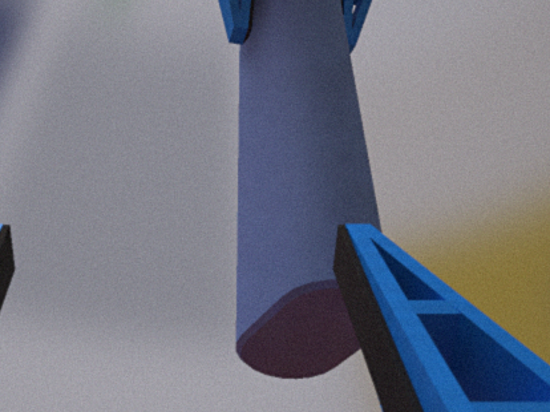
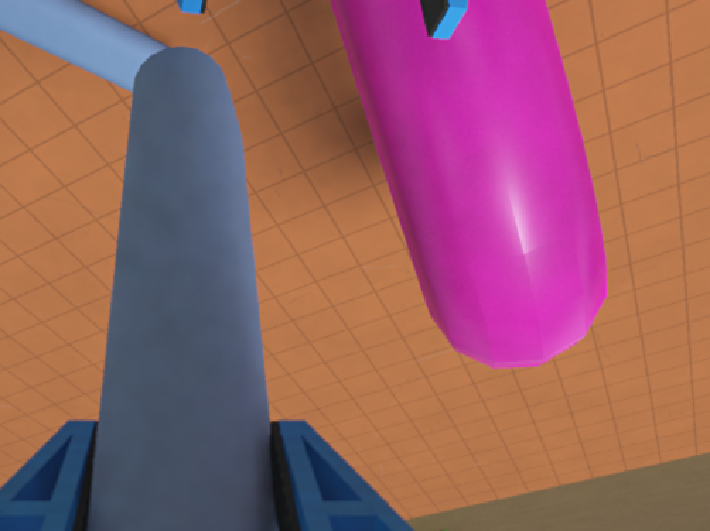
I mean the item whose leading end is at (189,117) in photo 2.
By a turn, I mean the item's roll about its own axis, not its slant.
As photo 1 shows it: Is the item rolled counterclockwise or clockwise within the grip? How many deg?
17° clockwise
